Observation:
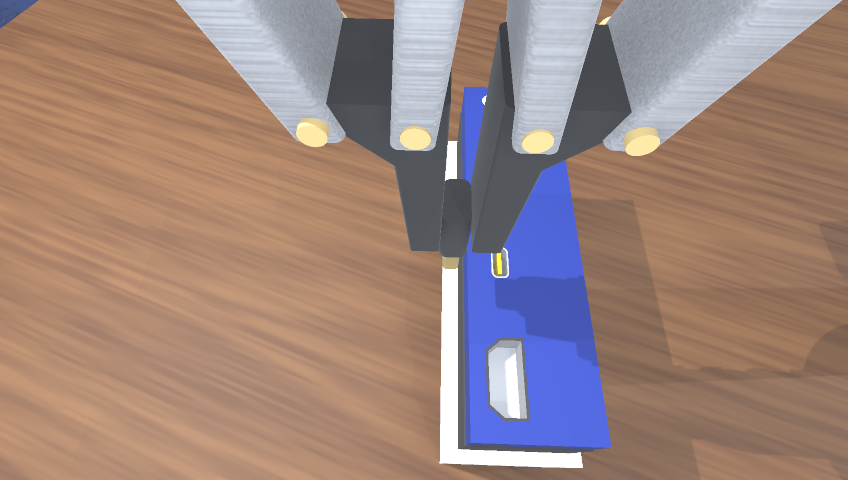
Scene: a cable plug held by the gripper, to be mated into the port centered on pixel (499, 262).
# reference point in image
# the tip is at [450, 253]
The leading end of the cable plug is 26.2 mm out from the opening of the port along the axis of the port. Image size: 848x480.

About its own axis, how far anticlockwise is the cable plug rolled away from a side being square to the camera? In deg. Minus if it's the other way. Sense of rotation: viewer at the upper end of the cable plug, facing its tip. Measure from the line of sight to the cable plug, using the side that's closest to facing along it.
+6
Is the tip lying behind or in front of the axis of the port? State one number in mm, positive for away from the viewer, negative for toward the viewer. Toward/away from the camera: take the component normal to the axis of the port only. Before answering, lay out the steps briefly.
Tip at [450, 253], port at [499, 262]
Gap along the axis ≈ 26.2 mm
Pushed straight in, it lands at [445, 285]
Its miss has a component of 36.9 px toward the viewer
Scale that way ≈ 2.52 px/mm
Offset = 36.9 / 2.52 = 14.6 mm
Answer: -14.6
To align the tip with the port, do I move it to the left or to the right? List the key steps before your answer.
Tip at [450, 253], port at [499, 262]
Gap along the axis ≈ 26.2 mm
Pushed straight in, it lands at [445, 285]
Its miss has a component of 46.1 px to the left
Scale that way ≈ 2.79 px/mm
Offset = 46.1 / 2.79 = 16.5 mm
Answer: Right
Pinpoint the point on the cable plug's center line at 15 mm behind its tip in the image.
[453, 228]
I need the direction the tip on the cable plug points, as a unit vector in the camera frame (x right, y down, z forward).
[0.00, 0.47, 0.88]
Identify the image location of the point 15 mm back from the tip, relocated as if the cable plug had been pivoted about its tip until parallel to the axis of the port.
[453, 228]
